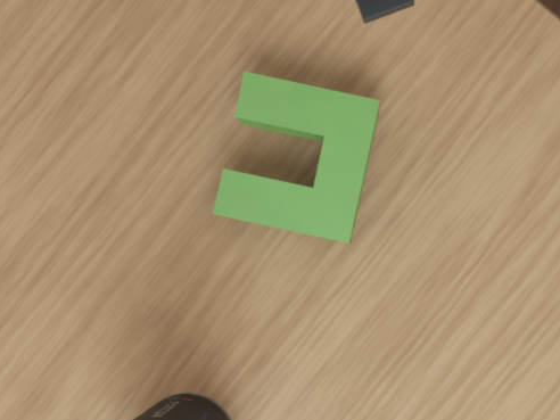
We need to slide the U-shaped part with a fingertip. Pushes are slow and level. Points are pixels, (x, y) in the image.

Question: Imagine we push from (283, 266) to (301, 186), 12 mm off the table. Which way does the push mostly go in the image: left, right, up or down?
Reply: up

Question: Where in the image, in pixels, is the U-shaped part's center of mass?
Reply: (306, 161)

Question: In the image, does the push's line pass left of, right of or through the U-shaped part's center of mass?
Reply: Through it

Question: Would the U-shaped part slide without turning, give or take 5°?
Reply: Yes.
